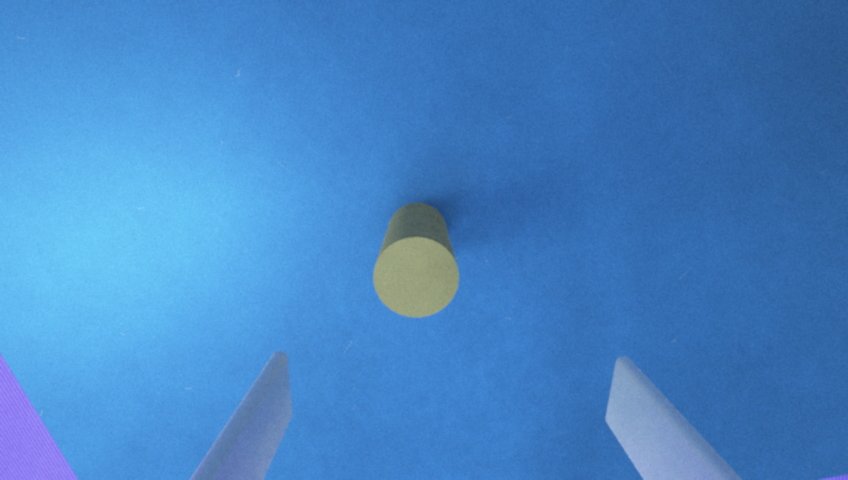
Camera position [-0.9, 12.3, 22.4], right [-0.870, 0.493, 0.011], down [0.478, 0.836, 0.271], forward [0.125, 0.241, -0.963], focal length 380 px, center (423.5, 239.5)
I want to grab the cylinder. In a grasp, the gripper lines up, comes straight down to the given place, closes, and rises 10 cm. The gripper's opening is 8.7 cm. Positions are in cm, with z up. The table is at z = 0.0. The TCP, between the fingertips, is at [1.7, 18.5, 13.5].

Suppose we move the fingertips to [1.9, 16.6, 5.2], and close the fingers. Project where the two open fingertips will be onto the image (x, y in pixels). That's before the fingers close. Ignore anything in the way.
[321, 243] and [505, 247]

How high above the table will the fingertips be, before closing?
5.2 cm

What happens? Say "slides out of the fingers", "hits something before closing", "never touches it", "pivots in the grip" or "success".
success
